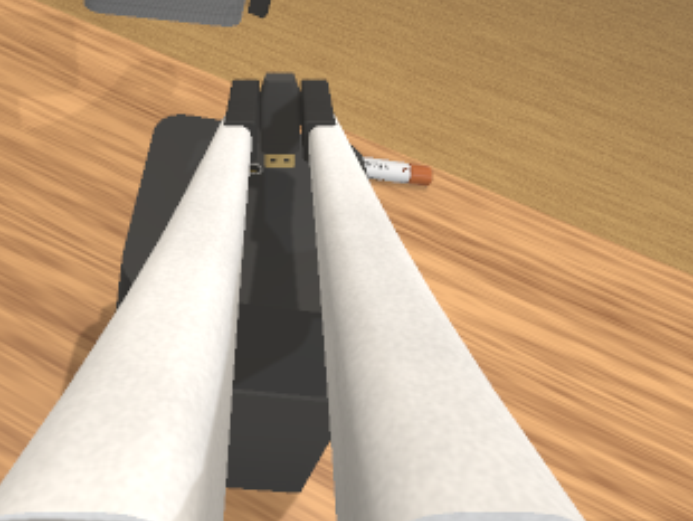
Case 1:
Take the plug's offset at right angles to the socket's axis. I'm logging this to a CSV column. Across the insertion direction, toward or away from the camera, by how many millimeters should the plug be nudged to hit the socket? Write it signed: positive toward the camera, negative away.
1.7

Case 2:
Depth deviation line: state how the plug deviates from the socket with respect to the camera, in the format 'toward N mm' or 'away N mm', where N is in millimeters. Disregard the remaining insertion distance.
away 1.7 mm

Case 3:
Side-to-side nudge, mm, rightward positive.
-9.2 mm

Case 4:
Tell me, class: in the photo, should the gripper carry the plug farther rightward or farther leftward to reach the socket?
It should carry it farther leftward.

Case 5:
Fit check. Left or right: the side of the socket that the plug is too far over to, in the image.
Right

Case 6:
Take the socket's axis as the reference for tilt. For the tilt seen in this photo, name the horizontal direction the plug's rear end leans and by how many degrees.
Left, 12°

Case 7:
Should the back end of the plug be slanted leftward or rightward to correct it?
It should be slanted rightward.

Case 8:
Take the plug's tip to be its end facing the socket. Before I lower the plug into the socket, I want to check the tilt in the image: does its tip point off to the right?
Yes

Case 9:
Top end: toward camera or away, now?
toward
